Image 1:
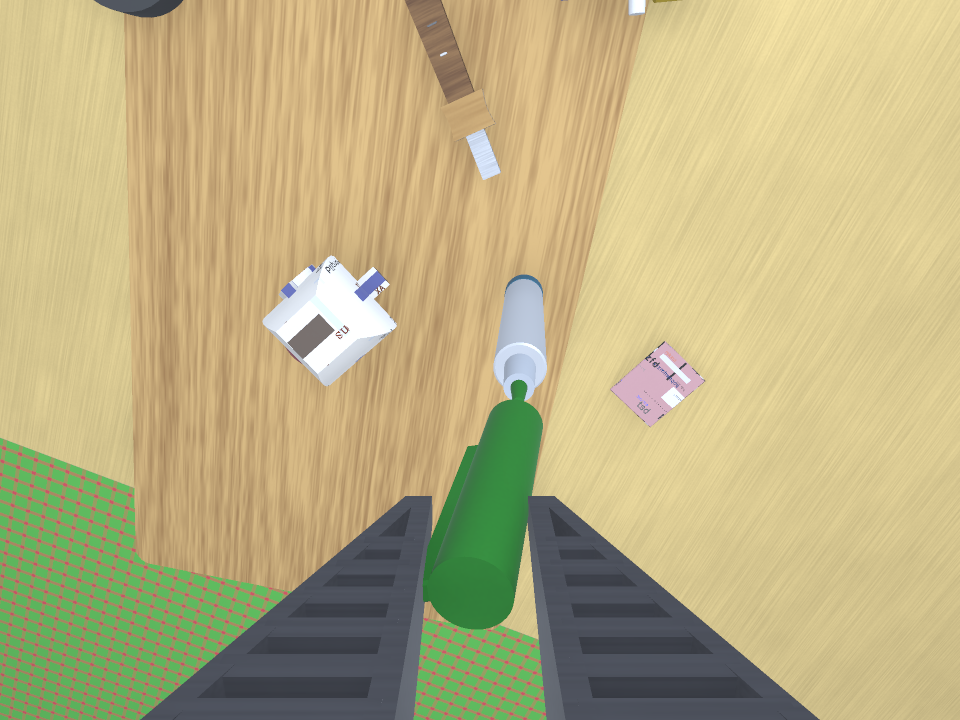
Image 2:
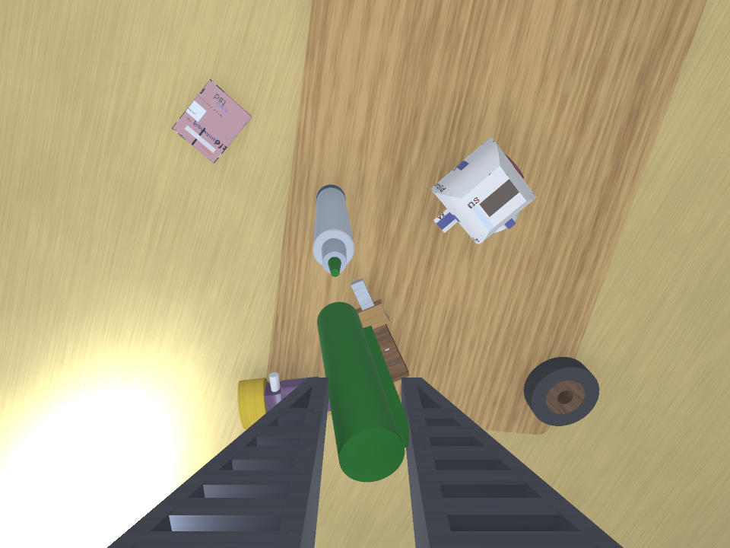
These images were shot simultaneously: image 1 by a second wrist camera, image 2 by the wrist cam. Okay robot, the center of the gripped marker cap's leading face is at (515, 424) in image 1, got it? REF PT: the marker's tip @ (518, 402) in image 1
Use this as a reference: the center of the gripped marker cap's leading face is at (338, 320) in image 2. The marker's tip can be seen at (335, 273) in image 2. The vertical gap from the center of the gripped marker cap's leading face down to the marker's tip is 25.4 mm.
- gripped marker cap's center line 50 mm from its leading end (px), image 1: (478, 563)
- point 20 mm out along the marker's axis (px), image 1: (516, 436)
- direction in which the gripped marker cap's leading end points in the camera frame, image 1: [0.16, -0.33, 0.93]
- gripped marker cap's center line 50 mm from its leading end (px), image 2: (366, 431)
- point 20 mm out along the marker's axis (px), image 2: (336, 296)
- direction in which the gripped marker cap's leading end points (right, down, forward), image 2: [-0.16, -0.36, 0.92]
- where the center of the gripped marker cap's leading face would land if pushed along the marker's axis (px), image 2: (336, 288)
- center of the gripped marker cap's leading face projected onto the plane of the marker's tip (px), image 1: (517, 382)

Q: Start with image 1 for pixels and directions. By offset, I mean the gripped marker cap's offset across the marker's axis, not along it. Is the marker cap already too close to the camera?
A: Yes

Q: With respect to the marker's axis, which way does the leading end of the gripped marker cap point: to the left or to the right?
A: right

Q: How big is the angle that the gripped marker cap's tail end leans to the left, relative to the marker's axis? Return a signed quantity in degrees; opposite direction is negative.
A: 5.0

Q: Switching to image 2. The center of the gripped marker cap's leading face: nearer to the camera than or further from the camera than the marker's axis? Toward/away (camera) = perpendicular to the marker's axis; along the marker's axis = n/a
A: further

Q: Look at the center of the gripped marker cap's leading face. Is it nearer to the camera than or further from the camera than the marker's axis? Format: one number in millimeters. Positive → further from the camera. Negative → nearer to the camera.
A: 5.7
